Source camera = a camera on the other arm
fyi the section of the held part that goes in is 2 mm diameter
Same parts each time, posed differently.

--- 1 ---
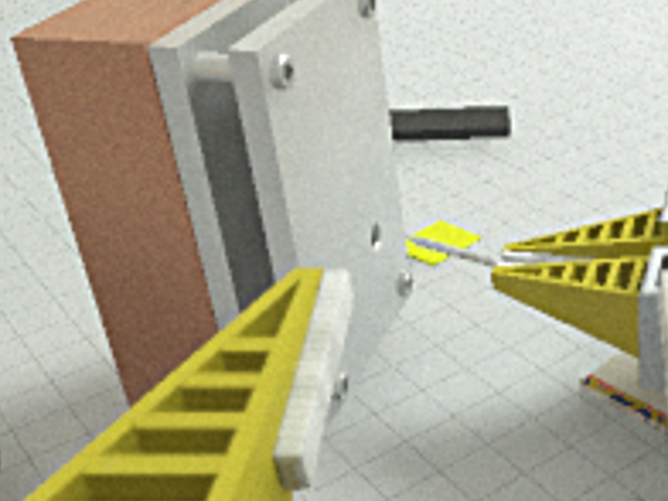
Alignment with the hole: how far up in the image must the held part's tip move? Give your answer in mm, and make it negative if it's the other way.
-0.3
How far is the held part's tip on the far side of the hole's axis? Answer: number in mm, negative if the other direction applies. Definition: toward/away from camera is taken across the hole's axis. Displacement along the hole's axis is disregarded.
-0.5
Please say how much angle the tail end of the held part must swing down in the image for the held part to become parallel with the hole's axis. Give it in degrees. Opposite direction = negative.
-11
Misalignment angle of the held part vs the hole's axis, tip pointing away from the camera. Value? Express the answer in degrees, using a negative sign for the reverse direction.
-6
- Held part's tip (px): (405, 237)
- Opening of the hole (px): (375, 236)
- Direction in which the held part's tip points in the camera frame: [-0.96, -0.27, 0.08]

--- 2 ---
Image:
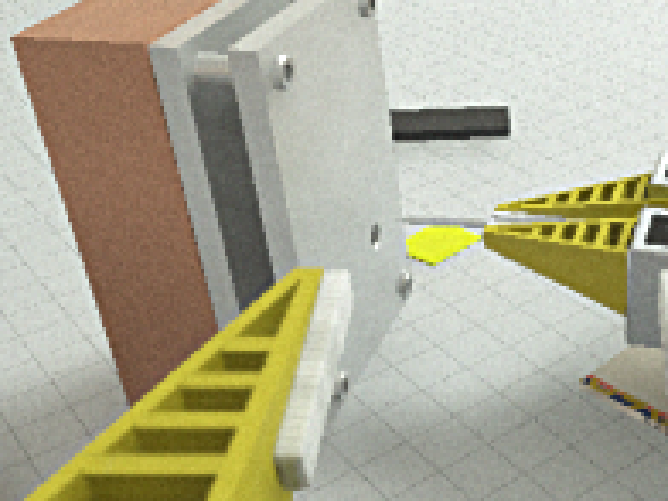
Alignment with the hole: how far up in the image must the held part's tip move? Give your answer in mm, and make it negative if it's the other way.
-4.0
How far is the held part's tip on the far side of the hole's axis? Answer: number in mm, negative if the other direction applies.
4.1
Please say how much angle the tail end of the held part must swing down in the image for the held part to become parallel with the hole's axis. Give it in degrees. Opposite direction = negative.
1
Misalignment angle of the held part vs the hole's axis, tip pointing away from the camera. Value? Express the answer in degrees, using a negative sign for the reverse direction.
1
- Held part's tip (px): (397, 219)
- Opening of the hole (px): (375, 236)
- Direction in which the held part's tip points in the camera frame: [-0.98, -0.06, 0.20]

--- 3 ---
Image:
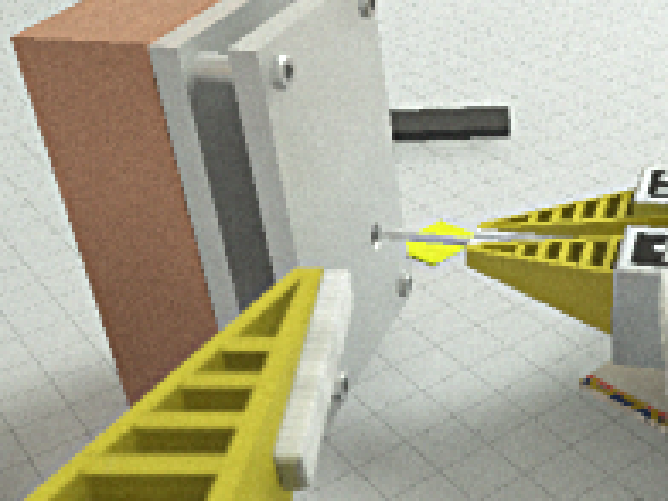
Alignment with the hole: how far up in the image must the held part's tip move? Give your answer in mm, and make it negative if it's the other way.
-0.7
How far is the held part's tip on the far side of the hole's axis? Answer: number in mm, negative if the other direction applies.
0.6
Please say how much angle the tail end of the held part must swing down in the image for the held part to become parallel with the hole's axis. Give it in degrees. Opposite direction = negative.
-1
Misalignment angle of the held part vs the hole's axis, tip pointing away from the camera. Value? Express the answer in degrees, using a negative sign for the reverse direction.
-2
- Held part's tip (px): (377, 233)
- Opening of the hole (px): (375, 236)
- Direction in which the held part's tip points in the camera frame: [-0.98, -0.10, 0.15]

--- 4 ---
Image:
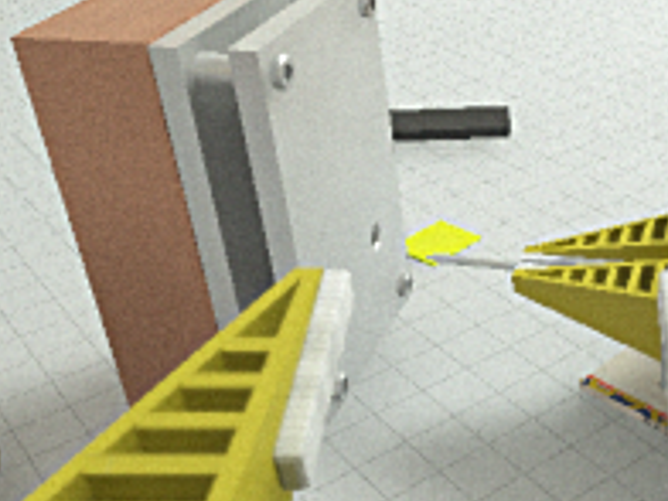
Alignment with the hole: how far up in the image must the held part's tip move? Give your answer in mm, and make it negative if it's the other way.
3.4
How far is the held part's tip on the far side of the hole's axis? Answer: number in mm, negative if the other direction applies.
2.6
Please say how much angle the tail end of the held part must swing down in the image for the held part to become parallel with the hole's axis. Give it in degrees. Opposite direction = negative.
-1
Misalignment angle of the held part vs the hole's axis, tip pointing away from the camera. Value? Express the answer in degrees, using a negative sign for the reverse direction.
0
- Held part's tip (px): (425, 257)
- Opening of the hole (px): (375, 236)
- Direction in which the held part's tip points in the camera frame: [-0.97, -0.10, 0.20]

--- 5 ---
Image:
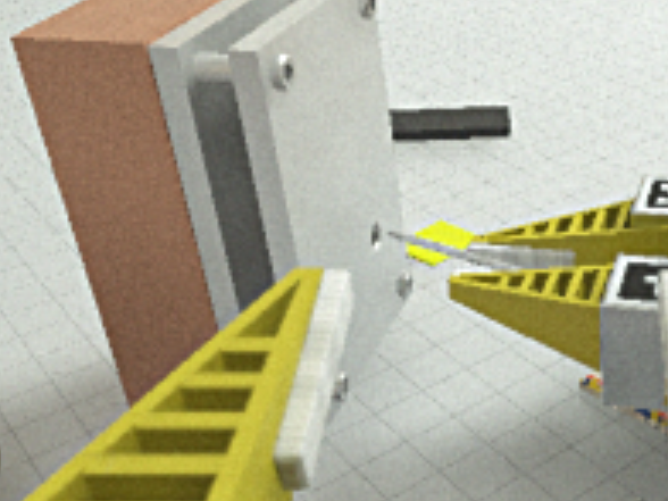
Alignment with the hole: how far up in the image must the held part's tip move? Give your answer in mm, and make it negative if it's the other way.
-1.2
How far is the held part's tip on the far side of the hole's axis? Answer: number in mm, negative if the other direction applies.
-0.6
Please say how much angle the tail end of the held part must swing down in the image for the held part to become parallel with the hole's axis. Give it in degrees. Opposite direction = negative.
-10
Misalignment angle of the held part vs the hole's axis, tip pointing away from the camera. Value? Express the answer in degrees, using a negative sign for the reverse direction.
17
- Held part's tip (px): (386, 232)
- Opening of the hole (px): (375, 236)
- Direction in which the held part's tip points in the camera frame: [-0.85, -0.25, 0.46]

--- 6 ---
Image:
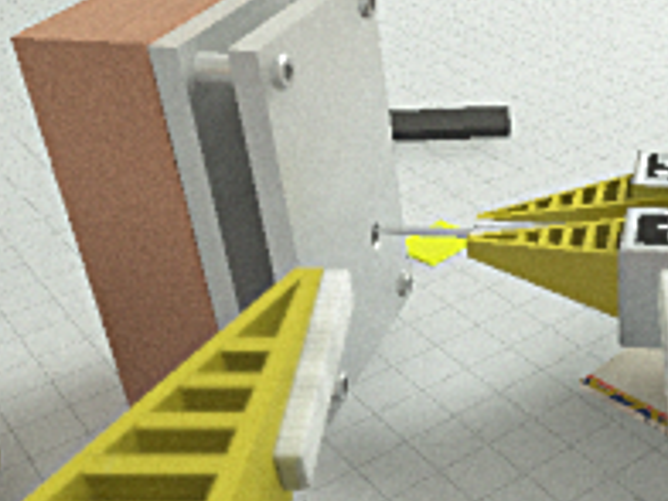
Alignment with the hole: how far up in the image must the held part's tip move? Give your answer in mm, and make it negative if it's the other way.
-1.6
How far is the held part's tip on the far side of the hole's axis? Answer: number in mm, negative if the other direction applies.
-1.5
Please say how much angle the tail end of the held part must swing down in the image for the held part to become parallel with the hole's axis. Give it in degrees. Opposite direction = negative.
2
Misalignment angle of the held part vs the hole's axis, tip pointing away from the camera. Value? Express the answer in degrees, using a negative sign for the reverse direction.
-4
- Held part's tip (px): (375, 229)
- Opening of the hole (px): (375, 236)
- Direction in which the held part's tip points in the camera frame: [-0.99, -0.05, 0.13]

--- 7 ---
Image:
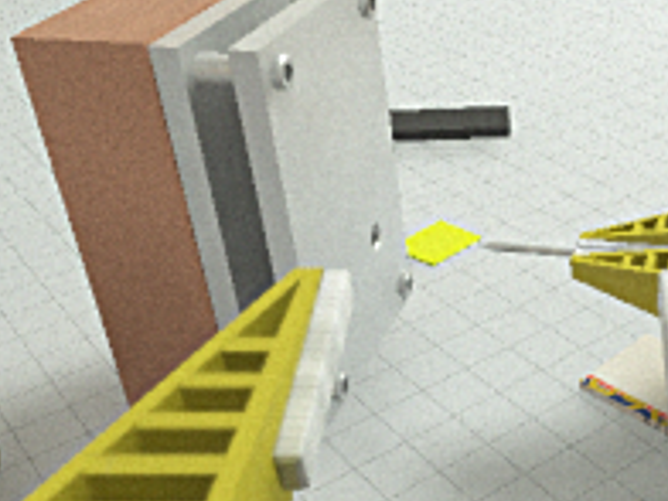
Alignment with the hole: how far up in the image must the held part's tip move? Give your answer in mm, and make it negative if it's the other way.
0.0
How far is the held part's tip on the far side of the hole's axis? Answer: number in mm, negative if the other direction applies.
0.0
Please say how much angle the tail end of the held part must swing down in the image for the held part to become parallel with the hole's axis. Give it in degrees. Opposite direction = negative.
0
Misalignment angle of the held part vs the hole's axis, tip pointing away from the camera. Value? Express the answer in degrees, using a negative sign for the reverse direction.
0
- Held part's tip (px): (478, 245)
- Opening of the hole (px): (375, 236)
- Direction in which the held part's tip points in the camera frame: [-0.98, -0.08, 0.19]

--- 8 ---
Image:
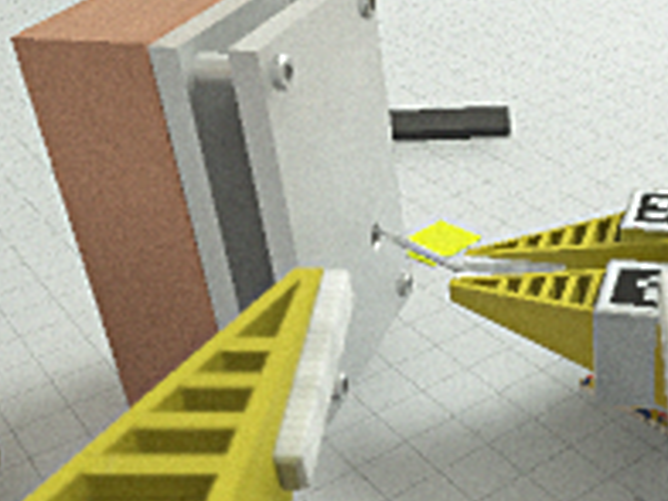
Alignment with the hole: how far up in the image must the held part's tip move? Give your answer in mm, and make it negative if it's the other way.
-1.6
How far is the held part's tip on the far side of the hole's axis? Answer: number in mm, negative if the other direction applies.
-0.3
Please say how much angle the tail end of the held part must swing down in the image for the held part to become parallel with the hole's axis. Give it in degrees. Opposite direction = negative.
-20
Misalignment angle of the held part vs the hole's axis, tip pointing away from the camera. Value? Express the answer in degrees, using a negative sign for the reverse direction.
3
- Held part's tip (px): (376, 229)
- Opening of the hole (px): (375, 236)
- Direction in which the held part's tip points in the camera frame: [-0.88, -0.42, 0.22]
